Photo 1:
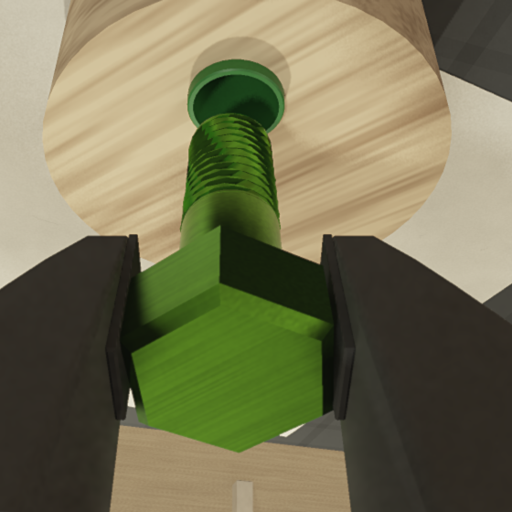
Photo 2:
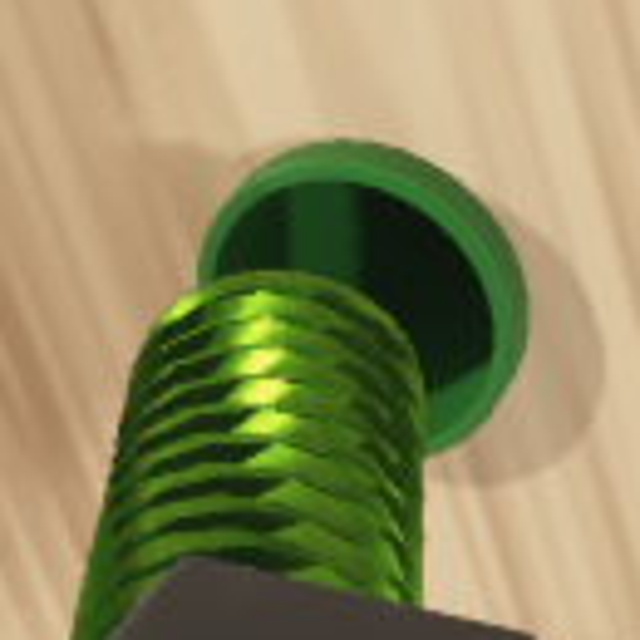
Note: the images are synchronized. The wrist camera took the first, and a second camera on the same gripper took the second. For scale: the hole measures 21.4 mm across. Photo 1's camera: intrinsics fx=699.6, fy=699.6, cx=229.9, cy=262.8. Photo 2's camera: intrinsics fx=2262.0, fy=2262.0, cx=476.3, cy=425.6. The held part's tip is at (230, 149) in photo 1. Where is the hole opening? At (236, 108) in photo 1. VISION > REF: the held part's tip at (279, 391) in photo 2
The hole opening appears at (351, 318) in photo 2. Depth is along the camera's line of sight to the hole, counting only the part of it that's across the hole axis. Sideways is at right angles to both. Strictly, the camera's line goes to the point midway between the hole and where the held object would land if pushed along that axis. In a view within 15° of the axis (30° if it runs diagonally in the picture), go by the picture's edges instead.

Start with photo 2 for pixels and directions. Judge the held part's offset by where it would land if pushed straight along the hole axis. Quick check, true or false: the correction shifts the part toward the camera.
False

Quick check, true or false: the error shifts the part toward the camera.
True

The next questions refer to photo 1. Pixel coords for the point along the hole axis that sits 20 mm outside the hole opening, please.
(236, 168)

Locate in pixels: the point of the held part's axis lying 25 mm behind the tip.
(230, 205)

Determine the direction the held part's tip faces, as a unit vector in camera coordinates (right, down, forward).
[0.00, -0.59, 0.80]

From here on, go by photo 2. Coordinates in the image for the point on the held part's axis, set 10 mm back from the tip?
(268, 483)

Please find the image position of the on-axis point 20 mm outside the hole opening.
(243, 456)

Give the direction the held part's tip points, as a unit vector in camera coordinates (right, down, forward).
[0.00, -0.58, 0.81]

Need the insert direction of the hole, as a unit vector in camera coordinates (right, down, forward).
[0.30, -0.48, 0.83]

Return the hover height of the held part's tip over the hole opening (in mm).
13.6

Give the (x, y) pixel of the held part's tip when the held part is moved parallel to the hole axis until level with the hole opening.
(350, 301)

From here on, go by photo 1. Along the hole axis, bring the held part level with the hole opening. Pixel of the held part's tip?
(230, 110)

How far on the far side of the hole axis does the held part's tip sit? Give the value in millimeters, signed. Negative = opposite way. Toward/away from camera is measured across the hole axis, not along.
0.4
